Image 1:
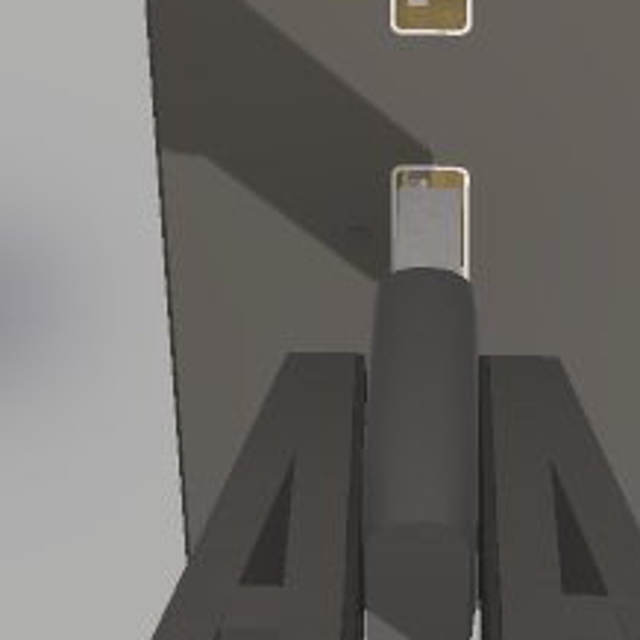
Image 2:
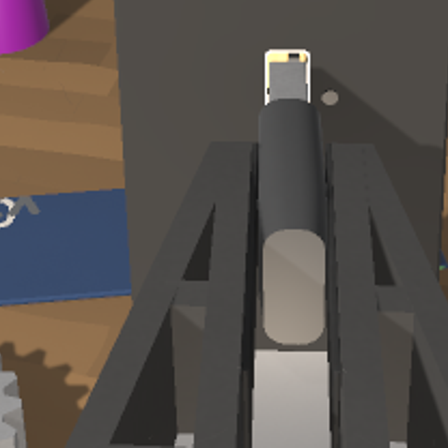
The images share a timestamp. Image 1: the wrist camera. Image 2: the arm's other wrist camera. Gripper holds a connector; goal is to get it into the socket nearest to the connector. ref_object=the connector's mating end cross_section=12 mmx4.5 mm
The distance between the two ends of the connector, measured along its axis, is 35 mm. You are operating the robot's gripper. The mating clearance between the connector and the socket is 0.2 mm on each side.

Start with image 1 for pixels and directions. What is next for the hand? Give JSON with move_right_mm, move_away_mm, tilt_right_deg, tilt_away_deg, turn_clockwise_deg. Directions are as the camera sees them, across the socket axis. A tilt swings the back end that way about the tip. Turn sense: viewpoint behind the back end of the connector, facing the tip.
{"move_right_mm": 0.0, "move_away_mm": 0.0, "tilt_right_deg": 0, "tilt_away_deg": 0, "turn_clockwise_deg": 0}
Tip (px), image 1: [429, 252]
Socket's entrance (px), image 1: [429, 239]
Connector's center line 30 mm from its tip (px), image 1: [419, 550]
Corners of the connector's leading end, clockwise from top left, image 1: [398, 184], [461, 185], [460, 318], [399, 316]
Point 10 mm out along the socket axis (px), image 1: [426, 325]
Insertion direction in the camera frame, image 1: [0.11, -0.51, 0.85]
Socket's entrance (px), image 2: [287, 96]
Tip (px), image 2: [287, 102]
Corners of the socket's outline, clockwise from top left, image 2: [267, 52], [307, 52], [306, 138], [267, 138]
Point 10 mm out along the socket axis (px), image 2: [288, 140]
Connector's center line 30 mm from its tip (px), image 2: [292, 256]
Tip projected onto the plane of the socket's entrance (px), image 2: [287, 95]
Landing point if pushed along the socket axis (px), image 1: [430, 239]
